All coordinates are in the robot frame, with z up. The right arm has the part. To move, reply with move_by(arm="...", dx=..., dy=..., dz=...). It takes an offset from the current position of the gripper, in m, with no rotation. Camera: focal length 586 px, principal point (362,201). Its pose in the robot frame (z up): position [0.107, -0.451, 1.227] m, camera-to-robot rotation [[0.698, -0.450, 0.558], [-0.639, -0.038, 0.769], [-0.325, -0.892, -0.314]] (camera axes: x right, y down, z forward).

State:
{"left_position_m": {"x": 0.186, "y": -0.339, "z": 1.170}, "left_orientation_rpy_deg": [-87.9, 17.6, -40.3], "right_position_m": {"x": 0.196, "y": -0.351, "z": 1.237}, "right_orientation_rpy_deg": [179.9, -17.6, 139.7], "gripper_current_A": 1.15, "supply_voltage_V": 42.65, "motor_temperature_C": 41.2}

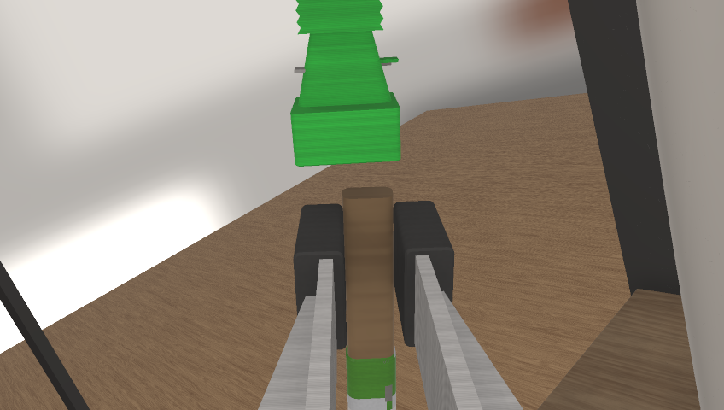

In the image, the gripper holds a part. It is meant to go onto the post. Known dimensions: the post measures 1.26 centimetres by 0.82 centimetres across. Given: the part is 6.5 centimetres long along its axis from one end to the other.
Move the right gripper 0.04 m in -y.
move_by(arm="right", dx=0.000, dy=-0.040, dz=0.000)
